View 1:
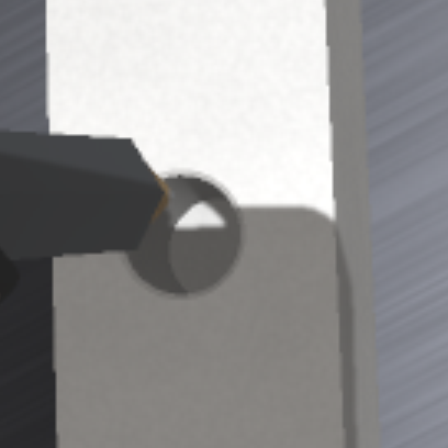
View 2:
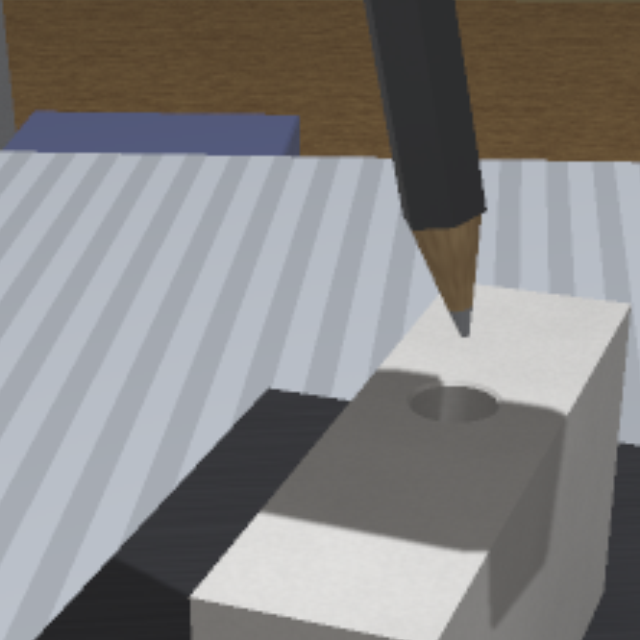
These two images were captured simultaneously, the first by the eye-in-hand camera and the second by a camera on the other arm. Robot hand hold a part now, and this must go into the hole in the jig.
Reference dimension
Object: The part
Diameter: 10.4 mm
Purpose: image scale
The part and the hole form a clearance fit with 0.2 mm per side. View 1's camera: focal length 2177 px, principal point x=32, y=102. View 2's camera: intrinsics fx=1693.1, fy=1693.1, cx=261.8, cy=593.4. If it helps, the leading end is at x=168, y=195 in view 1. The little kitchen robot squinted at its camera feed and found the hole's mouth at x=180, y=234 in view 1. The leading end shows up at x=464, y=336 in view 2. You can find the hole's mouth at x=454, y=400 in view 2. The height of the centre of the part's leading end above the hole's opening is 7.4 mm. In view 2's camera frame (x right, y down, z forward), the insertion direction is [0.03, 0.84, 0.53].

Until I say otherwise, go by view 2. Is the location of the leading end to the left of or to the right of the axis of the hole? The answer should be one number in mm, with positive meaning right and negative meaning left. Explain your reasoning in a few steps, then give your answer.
Leading end at x=464, y=336, hole at x=454, y=400
Gap along the axis ≈ 7.4 mm
Pushed straight in, it lands at x=462, y=391
Its miss has a component of 8.0 px right
Scale that way ≈ 8.14 px/mm
Offset = 8.0 / 8.14 = 1.0 mm
Final answer: 1.0
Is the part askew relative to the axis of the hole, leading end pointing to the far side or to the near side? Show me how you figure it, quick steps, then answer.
If it were straight, the part would be seen about 66° from end-on
It's seen about 65° from end-on
Its rear end leans 66 - 65 = 1° to the near side, so its leading end points to the far side
Final answer: far side
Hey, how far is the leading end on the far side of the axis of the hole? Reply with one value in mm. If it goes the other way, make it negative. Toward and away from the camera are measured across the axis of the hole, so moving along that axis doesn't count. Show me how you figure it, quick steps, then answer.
Leading end at x=464, y=336, hole at x=454, y=400
Gap along the axis ≈ 7.4 mm
Pushed straight in, it lands at x=462, y=391
Its miss has a component of 9.8 px to the far side
Scale that way ≈ 3.53 px/mm
Offset = 9.8 / 3.53 = 2.8 mm
Final answer: 2.8
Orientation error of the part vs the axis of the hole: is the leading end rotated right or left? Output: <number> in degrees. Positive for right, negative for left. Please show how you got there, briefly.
Leading end at x=464, y=336
30 mm back along its center line: x=424, y=95
If it were straight, that would be at x=475, y=88
The difference has a component of 50.2 px left
At about 8.94 px/mm, that's 50.2 / 8.94 = 5.6 mm
Its rear end leans asin(5.6 / 30) = 11° that way, so its leading end points right
Final answer: 11
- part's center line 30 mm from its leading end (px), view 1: x=36, y=196
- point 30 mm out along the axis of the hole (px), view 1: x=119, y=209
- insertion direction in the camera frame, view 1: [0.22, 0.12, 0.97]
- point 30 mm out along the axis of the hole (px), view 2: x=463, y=161
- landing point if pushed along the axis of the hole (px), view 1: x=181, y=201
